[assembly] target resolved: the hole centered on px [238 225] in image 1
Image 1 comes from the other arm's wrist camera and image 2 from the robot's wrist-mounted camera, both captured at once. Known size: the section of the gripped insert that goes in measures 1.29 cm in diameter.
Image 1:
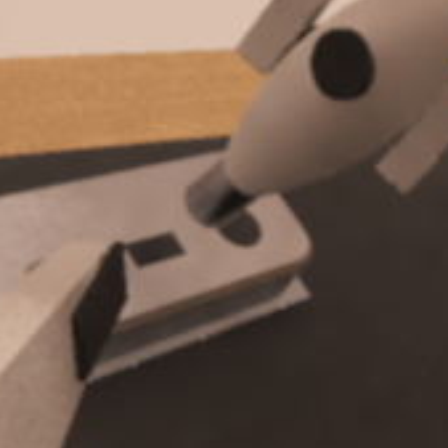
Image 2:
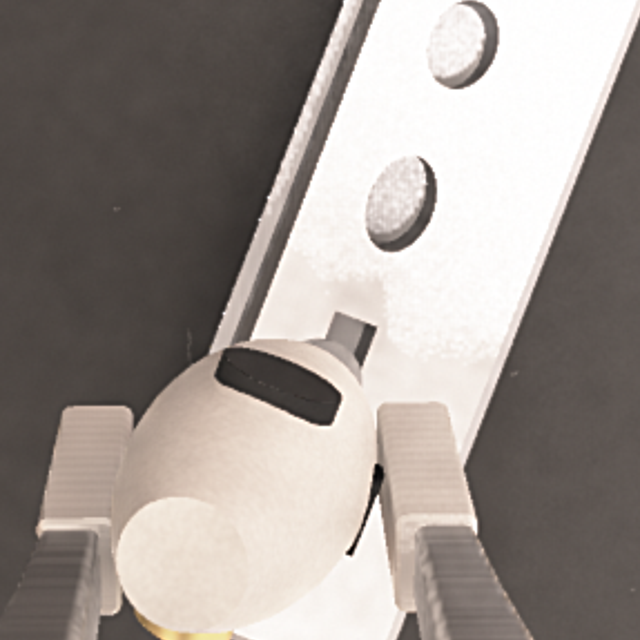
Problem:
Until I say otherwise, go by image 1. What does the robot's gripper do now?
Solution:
Swing the gripped insert's rear end 11 degrees left, pivoting on its tip. Shift the gripped insert 9.6 mm right and 27.1 mm away from the camera. Then guide it straight in.
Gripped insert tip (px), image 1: (205, 205)
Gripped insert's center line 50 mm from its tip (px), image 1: (341, 94)
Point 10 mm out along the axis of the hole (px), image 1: (254, 203)
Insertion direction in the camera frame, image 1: [-0.54, 0.63, 0.56]
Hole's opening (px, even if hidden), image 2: (278, 520)
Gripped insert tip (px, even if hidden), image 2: (320, 379)
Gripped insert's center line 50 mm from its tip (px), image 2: (258, 462)
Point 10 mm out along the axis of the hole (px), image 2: (279, 537)
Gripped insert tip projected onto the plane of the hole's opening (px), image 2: (314, 351)
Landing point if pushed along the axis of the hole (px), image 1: (164, 263)
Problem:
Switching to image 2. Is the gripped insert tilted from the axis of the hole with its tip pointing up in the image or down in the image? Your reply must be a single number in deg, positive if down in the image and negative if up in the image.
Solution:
-1
